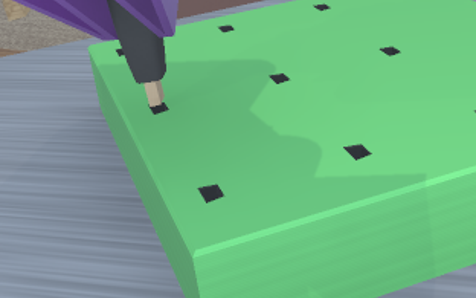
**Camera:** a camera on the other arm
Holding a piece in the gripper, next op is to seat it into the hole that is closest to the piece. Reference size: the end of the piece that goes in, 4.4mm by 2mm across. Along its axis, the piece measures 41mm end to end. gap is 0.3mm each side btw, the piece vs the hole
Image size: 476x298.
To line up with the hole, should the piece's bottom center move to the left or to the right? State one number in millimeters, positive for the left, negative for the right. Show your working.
Bottom at [157, 101], hole at [158, 108]
Gap along the axis ≈ 1.3 mm
Pushed straight in, it lands at [158, 108]
Its miss has a component of 0.1 px to the left
Scale that way ≈ 5.54 px/mm
Offset = 0.1 / 5.54 = 0.0 mm
So: 0.0

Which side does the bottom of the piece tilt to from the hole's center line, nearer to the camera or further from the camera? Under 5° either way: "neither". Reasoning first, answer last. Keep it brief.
If it were straight, the piece would be seen about 69° from end-on
It's seen about 69° from end-on
Its top leans 69 - 69 = 0°
So: neither

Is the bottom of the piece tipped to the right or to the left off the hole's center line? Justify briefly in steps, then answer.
Bottom at [157, 101]
10 mm back along its center line: [145, 51]
If it were straight, that would be at [147, 50]
The difference has a component of 2.8 px to the left
At about 5.66 px/mm, that's 2.8 / 5.66 = 0.5 mm
Its top leans asin(0.5 / 10) = 3° that way, so its bottom points to the right
So: Right
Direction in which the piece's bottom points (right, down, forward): [0.15, 0.93, 0.34]
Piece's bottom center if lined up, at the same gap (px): [157, 101]
